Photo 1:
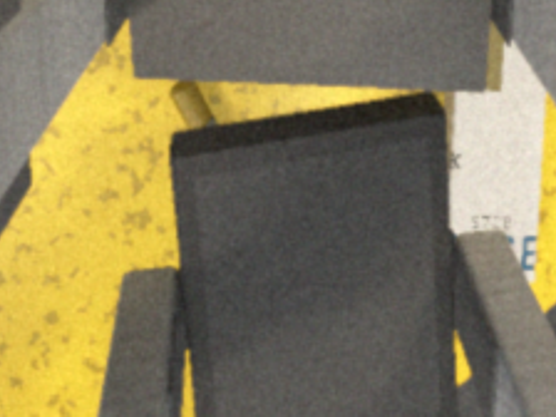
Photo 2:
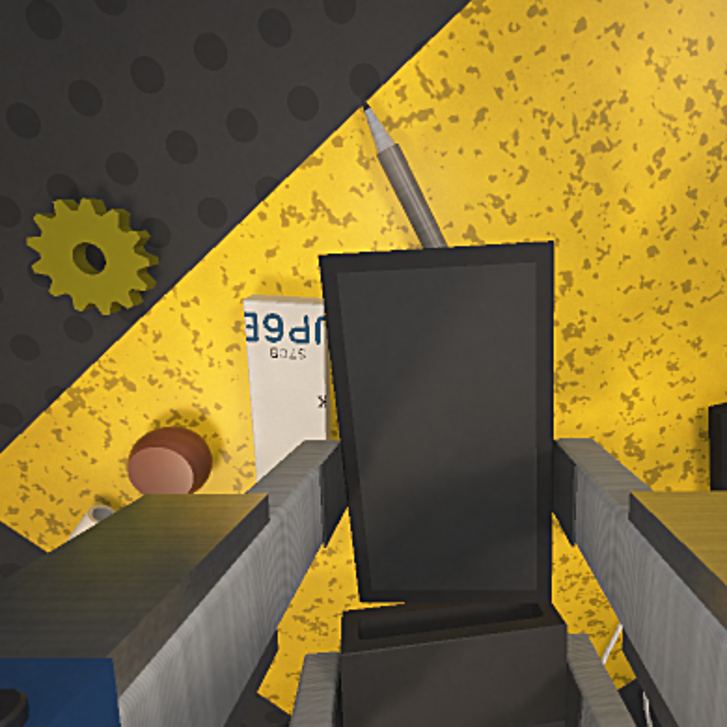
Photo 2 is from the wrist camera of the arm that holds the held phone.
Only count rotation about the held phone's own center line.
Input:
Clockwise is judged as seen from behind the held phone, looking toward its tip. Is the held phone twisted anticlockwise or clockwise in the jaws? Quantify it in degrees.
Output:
3.2° clockwise
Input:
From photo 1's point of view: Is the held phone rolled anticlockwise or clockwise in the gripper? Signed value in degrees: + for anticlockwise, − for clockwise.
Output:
+3.2
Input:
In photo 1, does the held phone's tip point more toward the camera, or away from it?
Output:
Toward
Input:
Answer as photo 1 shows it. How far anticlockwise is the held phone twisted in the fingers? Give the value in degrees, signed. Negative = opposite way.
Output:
+3.2
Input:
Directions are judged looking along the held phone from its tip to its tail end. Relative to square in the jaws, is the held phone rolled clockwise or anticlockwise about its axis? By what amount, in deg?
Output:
3.2° anticlockwise
